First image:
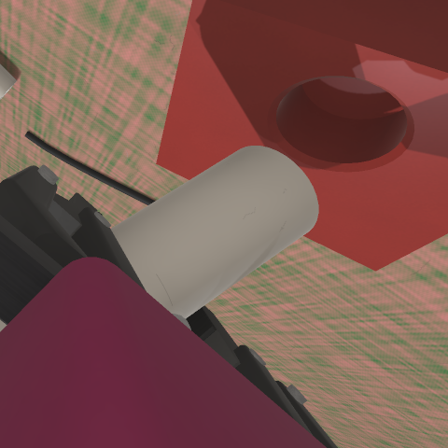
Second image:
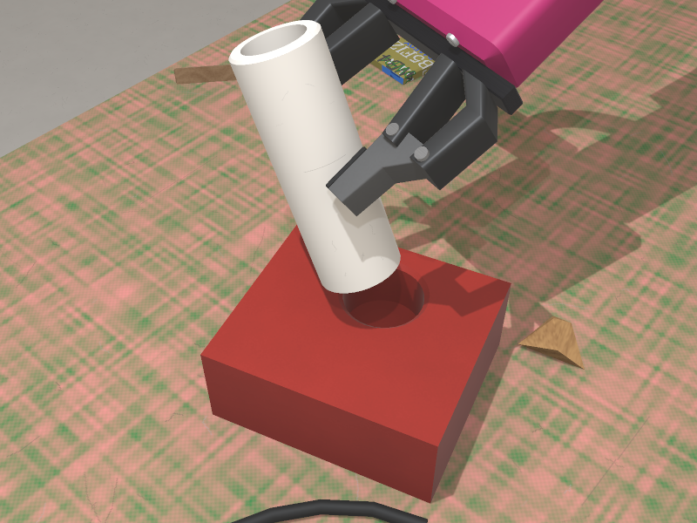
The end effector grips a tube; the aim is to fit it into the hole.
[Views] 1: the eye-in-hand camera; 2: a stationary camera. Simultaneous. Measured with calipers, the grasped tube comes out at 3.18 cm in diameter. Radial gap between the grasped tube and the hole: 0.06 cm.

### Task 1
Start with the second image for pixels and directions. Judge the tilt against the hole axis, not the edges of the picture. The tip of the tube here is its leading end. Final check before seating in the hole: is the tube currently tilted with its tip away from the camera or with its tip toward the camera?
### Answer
It is tilted with its tip 12° toward the camera.

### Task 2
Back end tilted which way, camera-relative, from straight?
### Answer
Away from the camera.

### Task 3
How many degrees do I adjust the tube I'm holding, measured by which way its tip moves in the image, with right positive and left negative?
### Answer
-19°

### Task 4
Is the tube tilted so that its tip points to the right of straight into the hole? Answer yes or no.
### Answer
yes

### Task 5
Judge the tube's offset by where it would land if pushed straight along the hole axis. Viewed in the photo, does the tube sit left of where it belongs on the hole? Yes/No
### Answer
Yes

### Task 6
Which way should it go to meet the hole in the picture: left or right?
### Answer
Right

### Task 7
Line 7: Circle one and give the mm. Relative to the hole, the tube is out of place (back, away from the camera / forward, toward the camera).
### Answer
Forward, toward the camera, 7.4 mm
